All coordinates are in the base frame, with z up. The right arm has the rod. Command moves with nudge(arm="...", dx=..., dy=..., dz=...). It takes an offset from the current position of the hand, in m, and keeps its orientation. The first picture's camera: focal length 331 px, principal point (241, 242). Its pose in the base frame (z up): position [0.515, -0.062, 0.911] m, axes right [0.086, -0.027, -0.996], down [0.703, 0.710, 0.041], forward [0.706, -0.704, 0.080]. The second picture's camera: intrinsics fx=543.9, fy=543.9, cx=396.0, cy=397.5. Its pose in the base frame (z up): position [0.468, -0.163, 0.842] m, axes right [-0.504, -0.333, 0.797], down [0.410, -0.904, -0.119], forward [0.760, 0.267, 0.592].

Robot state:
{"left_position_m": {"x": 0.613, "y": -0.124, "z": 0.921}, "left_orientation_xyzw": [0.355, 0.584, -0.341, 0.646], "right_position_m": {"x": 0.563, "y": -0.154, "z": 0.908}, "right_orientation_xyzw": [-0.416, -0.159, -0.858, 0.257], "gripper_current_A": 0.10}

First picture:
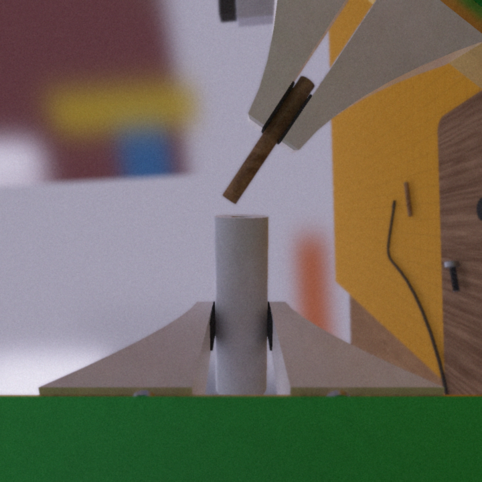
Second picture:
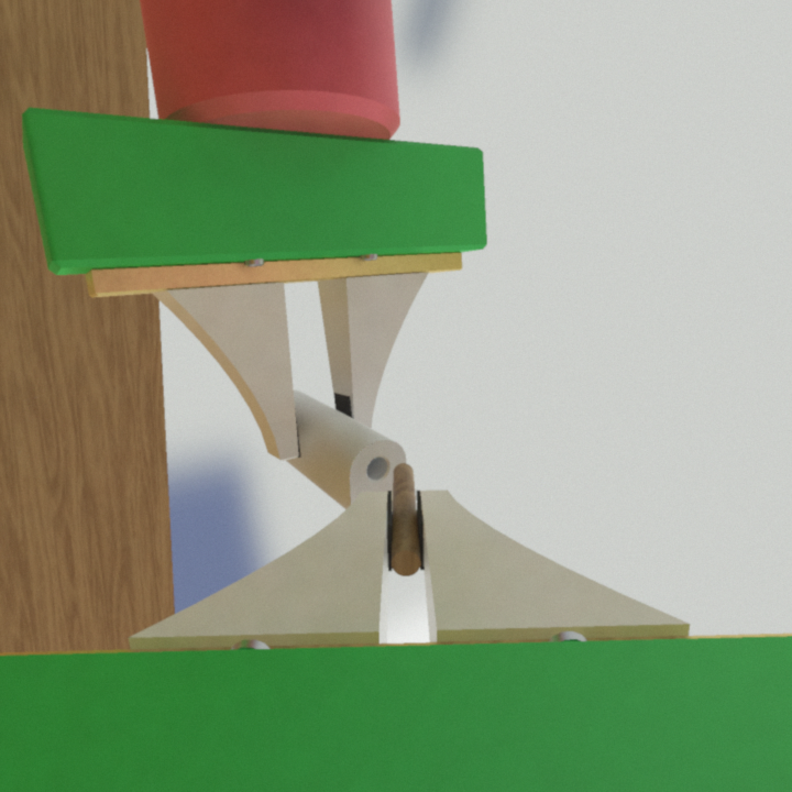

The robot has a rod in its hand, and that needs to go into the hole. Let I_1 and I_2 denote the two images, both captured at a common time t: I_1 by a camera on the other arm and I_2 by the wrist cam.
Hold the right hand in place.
nudge(arm="right", dx=0.000, dy=0.000, dz=0.000)

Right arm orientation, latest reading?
[-0.416, -0.159, -0.858, 0.257]
